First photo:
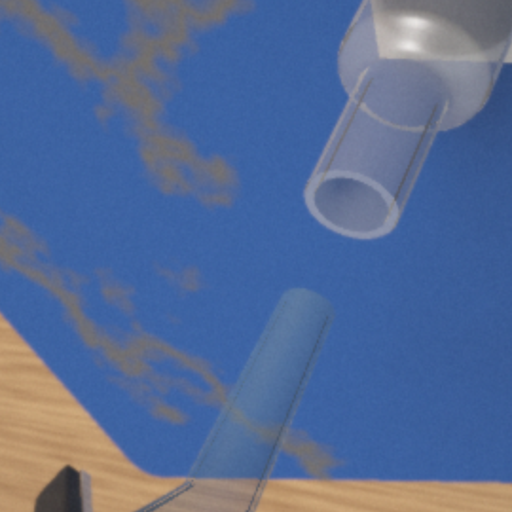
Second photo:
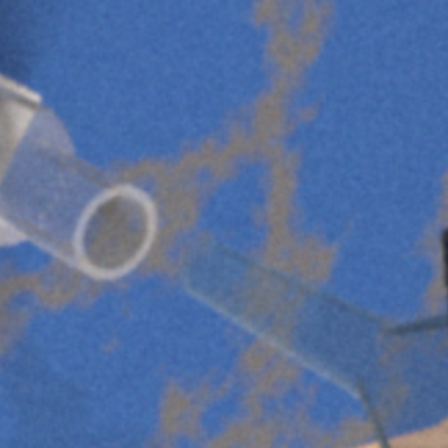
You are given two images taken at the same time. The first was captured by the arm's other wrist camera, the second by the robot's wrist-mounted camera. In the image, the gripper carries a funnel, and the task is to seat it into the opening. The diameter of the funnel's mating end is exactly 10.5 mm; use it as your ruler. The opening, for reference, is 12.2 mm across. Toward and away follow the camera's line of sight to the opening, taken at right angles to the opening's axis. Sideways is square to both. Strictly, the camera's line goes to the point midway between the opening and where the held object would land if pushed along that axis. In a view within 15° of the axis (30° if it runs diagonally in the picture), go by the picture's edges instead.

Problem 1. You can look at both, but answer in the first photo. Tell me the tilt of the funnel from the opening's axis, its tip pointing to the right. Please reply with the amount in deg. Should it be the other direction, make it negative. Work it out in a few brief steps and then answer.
Tip at [308, 306]
30 mm back along its center line: [232, 468]
If it were straight, that would be at [232, 468]
The difference has a component of 0.0 px to the left
At about 7.22 px/mm, that's 0.0 / 7.22 = 0.0 mm
Its back end leans asin(0.0 / 30) = 0° that way
Answer: 0
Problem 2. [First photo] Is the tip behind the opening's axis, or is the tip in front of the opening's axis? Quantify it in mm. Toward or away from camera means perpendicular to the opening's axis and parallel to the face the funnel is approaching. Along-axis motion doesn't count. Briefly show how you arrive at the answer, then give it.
The first photo: tip at [308, 306], opening at [350, 205]
The second photo: tip at [203, 267], opening at [116, 232]
Let g be the gap along the axis, d the offset away from the first photo's camera, and s the offset to the right in the first photo
s ≈ 0.6 mm
In the first photo it looks 16.2 mm out along the axis: 0.77 g + 0.63 d = 16.2
In the second photo it looks -1.6 mm across the axis (down is positive): -0.94 d - 0.33 s = -1.6
Solving: g = 19.8 mm, d = 1.5 mm
Answer: Behind, 1.5 mm
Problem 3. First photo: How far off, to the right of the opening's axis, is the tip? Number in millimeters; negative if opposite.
+0.6
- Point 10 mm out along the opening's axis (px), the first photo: [329, 251]
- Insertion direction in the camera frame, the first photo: [0.45, -0.79, 0.42]
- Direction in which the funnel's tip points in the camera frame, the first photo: [0.45, -0.79, 0.42]
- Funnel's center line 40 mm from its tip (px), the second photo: [410, 377]
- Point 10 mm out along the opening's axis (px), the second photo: [156, 254]
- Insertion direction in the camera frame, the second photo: [-0.71, -0.29, 0.64]
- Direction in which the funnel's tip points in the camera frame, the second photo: [-0.71, -0.29, 0.64]
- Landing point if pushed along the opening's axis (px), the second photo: [121, 223]
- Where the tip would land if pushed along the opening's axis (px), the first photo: [351, 212]
